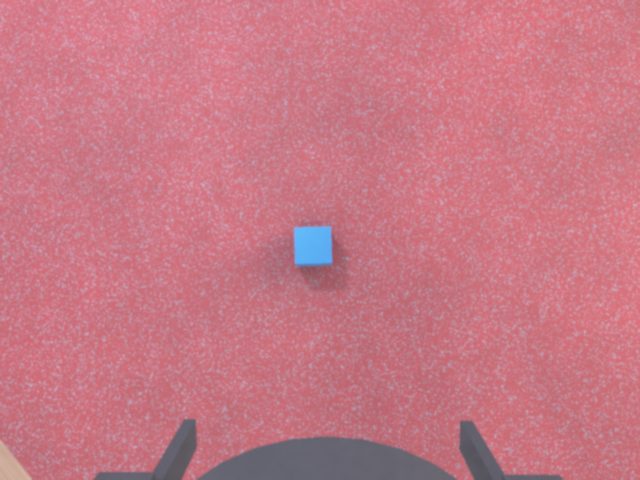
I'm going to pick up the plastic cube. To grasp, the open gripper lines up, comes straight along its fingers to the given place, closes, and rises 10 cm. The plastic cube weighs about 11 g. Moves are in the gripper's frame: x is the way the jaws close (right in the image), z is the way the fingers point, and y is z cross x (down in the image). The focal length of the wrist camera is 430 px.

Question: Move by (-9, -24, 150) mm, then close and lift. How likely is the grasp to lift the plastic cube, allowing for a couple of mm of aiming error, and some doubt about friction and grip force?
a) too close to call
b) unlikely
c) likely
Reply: a
